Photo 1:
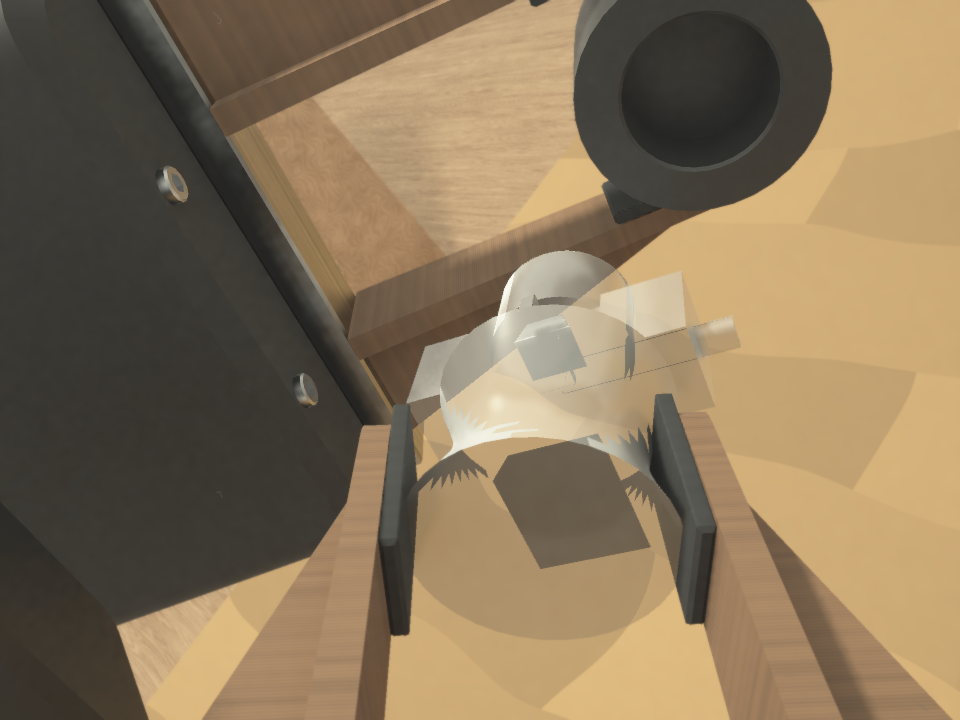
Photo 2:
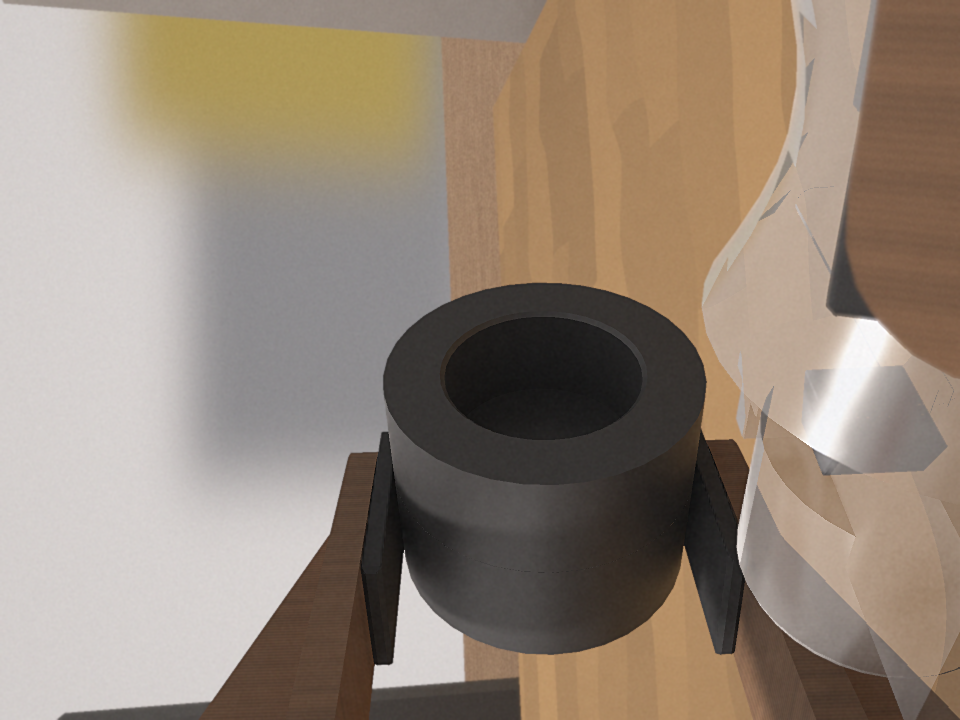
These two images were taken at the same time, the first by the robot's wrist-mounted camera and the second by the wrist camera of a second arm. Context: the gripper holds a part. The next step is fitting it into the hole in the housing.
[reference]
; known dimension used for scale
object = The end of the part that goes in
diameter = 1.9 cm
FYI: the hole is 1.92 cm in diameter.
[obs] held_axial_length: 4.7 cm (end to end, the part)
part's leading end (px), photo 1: (567, 306)
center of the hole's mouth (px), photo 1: (700, 95)
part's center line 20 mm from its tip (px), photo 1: (558, 389)
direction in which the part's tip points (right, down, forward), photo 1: [0.14, -0.56, 0.81]
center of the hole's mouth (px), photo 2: (542, 369)
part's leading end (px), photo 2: (866, 567)
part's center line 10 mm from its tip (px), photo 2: (899, 476)
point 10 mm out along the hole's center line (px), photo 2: (543, 283)
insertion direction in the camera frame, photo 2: [0.04, 0.79, 0.61]
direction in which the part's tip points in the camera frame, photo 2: [0.05, 0.76, 0.65]
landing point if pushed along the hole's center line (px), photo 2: (864, 572)
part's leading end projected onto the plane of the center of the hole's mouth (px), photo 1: (567, 304)
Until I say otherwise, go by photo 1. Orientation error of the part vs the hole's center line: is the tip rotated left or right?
right
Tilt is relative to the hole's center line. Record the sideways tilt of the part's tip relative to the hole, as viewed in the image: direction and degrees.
Right, 3°
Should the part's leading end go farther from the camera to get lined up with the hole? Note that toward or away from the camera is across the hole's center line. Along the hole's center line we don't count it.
no
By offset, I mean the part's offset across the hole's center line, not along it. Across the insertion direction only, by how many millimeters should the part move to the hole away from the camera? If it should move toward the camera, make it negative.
-27.7 mm
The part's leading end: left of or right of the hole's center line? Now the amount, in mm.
20.0 mm left
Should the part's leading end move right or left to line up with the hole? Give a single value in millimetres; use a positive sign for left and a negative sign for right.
-20.0
